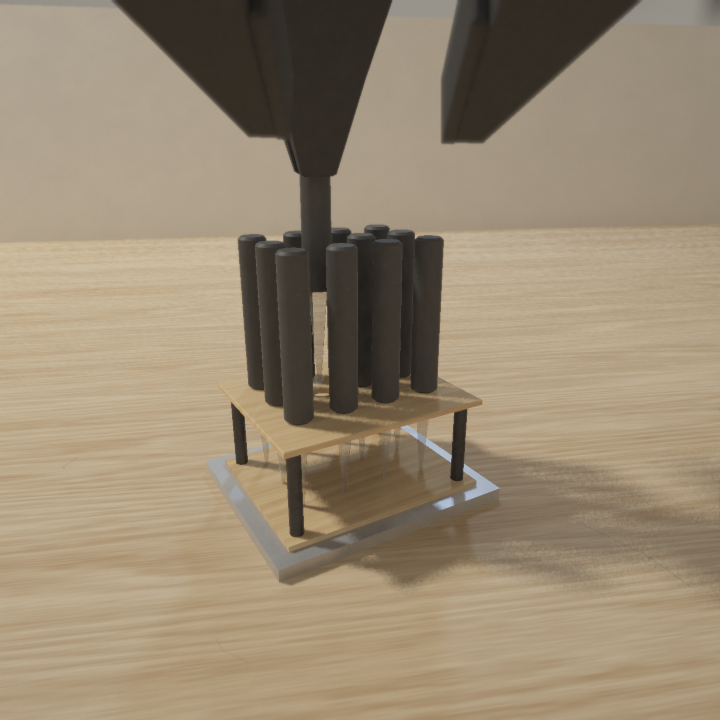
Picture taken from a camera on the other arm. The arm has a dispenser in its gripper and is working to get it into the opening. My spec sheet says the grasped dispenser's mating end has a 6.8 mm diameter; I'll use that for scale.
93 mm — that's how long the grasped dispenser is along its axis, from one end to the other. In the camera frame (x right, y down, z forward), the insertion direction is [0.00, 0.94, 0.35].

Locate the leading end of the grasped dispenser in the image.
(319, 381)
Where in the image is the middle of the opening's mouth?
(321, 392)
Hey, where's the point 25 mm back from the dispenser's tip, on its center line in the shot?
(318, 316)
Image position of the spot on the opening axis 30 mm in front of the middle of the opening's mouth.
(319, 316)
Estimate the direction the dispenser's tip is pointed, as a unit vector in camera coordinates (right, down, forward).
[0.00, 0.94, 0.33]
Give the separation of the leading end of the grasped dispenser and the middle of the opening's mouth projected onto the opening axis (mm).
6.1
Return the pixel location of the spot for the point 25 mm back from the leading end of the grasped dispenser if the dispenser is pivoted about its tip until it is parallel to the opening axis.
(317, 316)
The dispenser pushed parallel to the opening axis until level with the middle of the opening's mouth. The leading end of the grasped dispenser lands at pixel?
(320, 396)
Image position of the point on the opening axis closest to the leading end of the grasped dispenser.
(321, 377)
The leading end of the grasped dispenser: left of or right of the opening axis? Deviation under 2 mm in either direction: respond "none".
none
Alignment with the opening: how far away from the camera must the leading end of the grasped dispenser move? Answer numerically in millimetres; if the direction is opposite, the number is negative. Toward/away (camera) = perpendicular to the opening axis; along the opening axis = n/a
4.3
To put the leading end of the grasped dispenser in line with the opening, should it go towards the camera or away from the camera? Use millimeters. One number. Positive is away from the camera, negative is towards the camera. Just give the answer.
4.3
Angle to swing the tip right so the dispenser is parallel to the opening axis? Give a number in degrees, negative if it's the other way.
0.3
